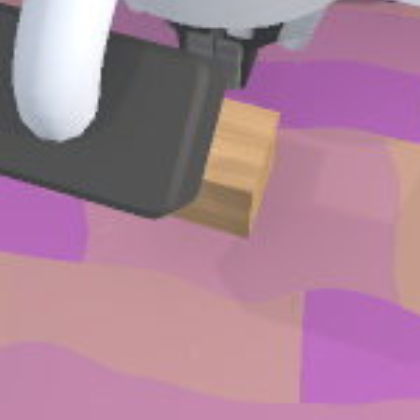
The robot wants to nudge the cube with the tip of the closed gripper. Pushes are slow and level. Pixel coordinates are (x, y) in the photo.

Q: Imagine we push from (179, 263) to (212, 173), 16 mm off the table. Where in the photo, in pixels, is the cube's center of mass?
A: (218, 164)

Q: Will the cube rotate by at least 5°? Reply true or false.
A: false
